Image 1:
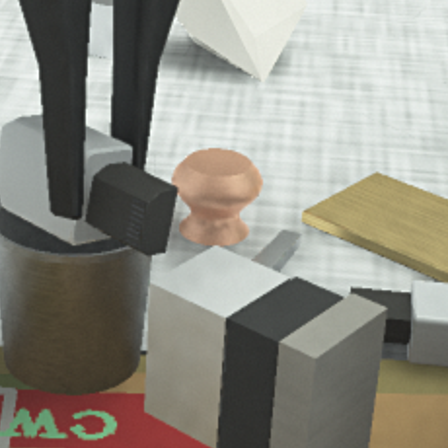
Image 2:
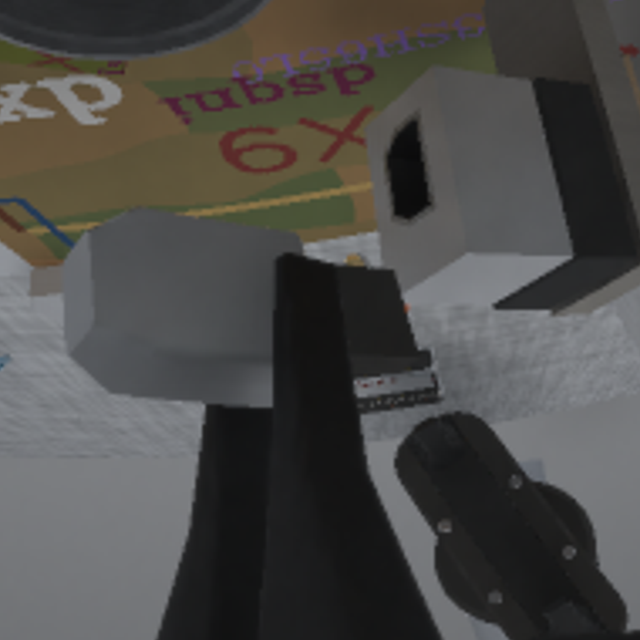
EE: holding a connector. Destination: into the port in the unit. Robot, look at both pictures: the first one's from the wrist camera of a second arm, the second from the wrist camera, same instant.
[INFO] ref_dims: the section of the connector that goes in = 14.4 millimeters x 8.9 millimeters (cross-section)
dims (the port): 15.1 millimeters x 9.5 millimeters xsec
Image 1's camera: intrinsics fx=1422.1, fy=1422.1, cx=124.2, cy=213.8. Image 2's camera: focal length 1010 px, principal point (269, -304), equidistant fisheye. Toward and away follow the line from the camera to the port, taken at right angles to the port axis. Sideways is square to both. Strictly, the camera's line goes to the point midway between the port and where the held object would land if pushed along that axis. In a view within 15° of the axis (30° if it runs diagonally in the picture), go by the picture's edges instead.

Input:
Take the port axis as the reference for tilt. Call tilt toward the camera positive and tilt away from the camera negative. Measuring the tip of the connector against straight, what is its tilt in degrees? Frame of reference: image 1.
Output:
+3°
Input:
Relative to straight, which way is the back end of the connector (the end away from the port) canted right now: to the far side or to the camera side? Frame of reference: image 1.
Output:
Far side
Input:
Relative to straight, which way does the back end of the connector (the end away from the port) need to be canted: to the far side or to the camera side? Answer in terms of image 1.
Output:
Camera side
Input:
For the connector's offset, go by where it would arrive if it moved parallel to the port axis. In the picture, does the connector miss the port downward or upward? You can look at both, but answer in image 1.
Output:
It misses upward in the picture.
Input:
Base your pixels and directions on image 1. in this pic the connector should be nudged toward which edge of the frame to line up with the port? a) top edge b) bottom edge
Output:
b
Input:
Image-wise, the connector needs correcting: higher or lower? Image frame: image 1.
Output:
Lower
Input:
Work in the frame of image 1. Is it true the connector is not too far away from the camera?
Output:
Yes
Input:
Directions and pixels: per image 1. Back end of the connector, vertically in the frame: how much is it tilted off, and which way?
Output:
2°, up
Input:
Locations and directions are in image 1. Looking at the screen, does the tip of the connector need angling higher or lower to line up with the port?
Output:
Higher
